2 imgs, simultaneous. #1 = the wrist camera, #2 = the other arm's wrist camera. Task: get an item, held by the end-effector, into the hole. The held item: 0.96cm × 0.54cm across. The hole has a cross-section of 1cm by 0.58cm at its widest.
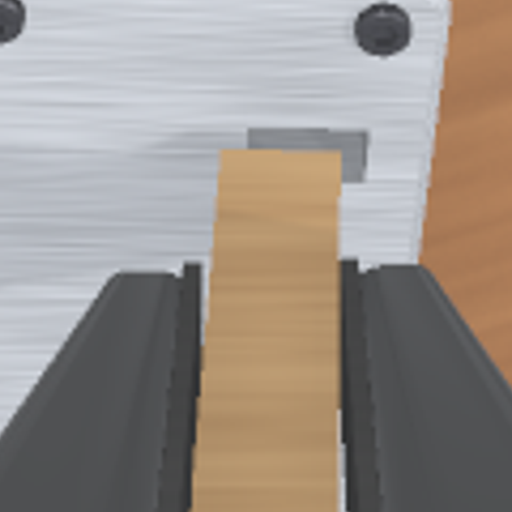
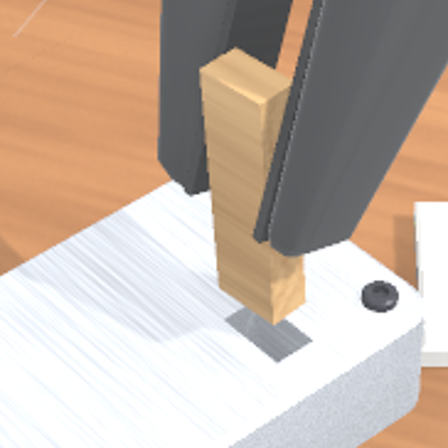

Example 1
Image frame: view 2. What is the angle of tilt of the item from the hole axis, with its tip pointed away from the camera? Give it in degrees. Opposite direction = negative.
-0.3
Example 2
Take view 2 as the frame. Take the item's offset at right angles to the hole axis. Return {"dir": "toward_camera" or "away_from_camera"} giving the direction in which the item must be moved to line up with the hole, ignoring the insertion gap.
{"dir": "toward_camera"}
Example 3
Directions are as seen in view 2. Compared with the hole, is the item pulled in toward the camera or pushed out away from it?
Pushed out
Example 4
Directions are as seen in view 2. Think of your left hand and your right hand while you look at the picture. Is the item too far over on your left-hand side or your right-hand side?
It's too far over on the left-hand side.
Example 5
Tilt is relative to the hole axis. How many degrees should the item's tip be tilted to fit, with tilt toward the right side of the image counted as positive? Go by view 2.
-2.3°
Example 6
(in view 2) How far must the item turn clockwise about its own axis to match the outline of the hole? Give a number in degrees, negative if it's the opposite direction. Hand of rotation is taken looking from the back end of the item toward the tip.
3.1
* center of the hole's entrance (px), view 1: (307, 155)
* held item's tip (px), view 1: (280, 175)
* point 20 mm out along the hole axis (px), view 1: (310, 343)
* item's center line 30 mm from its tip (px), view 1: (265, 498)
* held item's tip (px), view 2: (262, 295)
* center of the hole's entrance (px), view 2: (268, 330)
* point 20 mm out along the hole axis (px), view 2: (267, 206)
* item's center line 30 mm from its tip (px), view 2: (248, 98)
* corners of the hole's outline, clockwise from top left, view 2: (223, 319), (259, 297), (313, 340), (277, 363)
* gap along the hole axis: 3.6 mm
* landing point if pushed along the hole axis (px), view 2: (262, 316)
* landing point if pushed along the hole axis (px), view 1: (280, 145)
